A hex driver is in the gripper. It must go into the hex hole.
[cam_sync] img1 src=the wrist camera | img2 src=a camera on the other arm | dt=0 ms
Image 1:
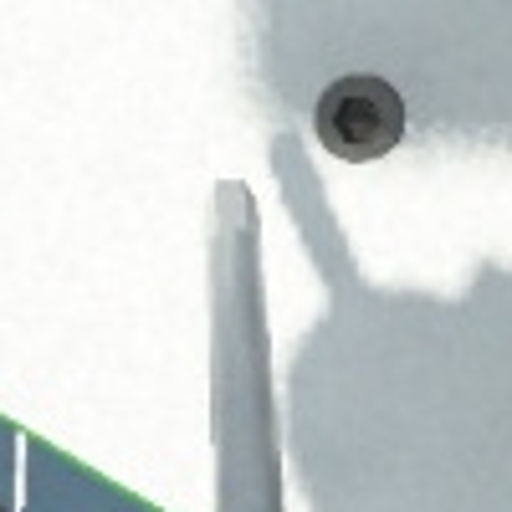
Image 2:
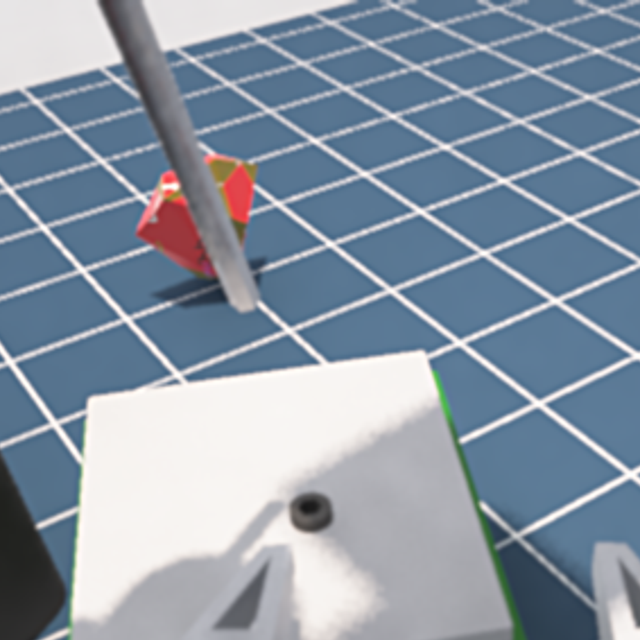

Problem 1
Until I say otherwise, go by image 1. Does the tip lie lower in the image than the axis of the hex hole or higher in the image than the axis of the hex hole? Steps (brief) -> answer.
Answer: Tip at [230, 201], hex hole at [356, 119]
Gap along the axis ≈ 38.2 mm
Pushed straight in, it lands at [343, 160]
Its miss has a component of 40.9 px down in the image
Scale that way ≈ 12.35 px/mm
Offset = 40.9 / 12.35 = 3.3 mm
So: Lower

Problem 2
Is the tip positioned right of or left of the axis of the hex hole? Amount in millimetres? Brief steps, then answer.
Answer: Tip at [230, 201], hex hole at [356, 119]
Gap along the axis ≈ 38.2 mm
Pushed straight in, it lands at [343, 160]
Its miss has a component of 12.5 px left
Scale that way ≈ 11.96 px/mm
Offset = 12.5 / 11.96 = 1.0 mm
So: Left, 1.0 mm

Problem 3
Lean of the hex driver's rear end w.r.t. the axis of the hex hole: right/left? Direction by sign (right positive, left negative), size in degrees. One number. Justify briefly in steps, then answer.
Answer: Tip at [230, 201]
30 mm back along its center line: [241, 381]
If it were straight, that would be at [107, 245]
The difference has a component of 123.3 px right
At about 16.1 px/mm, that's 123.3 / 16.1 = 7.7 mm
Its rear end leans asin(7.7 / 30) = 15° that way, so its tip points left
So: 15

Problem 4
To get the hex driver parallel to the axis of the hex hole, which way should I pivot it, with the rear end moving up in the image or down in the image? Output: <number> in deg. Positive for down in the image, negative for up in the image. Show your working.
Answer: Tip at [230, 201]
30 mm back along its center line: [241, 381]
If it were straight, that would be at [107, 245]
The difference has a component of 136.0 px down in the image
At about 16.62 px/mm, that's 136.0 / 16.62 = 8.2 mm
Its rear end leans asin(8.2 / 30) = 16° that way, so its tip points up in the image
So: -16
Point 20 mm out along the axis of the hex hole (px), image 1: [302, 135]
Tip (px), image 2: [246, 301]
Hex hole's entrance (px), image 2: [309, 506]
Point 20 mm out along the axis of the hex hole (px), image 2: [291, 406]
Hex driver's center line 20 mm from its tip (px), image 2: [198, 188]
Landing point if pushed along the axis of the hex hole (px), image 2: [289, 512]

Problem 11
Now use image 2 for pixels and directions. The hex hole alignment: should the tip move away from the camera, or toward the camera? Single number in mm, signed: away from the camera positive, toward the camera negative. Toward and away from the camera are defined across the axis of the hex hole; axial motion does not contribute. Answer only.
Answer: 0.6
